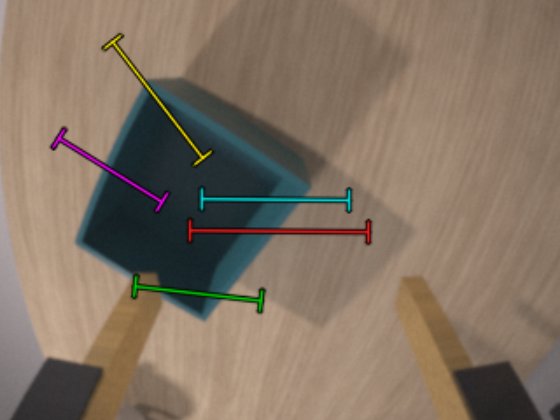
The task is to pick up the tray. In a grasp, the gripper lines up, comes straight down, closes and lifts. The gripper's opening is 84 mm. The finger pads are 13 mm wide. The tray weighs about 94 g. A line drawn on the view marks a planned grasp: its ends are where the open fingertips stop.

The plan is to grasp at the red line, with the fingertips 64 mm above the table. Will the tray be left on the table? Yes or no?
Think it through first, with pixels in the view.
Open fingertips: (190, 230) and (368, 232)
Way in: clear.
Between the pads: nothing. They close 8 mm short of it.
Answer: Yes
